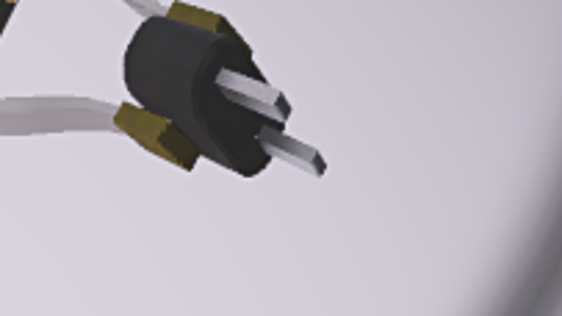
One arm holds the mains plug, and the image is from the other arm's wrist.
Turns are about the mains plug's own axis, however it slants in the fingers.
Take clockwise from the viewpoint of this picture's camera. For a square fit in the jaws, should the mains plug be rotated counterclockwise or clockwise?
counterclockwise

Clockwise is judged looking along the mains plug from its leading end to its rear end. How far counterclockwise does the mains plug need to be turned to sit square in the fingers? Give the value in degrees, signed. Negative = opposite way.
4
